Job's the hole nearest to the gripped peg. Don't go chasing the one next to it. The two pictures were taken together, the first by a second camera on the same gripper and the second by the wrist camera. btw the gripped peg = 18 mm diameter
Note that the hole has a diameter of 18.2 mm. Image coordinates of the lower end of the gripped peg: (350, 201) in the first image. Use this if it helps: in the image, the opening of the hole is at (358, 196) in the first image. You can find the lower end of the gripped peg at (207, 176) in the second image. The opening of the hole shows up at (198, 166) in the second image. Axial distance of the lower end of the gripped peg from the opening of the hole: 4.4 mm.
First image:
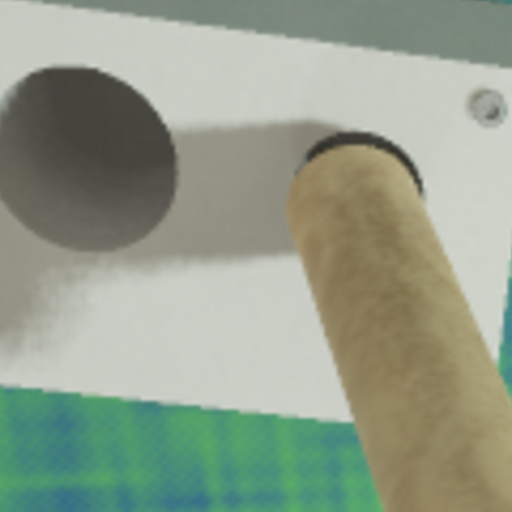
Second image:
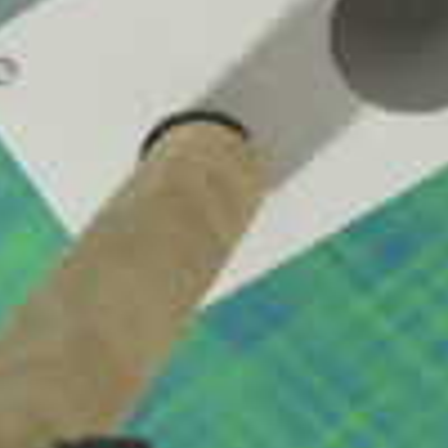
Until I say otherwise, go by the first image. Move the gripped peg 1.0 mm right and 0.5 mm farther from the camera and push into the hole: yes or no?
No. Tilt the gripped peg's back end 15° left and 9° closer to the camera, pivoting on its tip. Then make that move, and guide it straight in.
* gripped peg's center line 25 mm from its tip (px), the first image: (388, 298)
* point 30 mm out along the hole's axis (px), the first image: (347, 269)
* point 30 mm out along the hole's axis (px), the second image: (210, 248)
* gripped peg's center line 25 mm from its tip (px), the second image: (160, 240)
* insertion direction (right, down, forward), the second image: [0.08, -0.32, 0.94]
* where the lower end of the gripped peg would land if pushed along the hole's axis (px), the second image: (206, 165)
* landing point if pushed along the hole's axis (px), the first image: (352, 191)
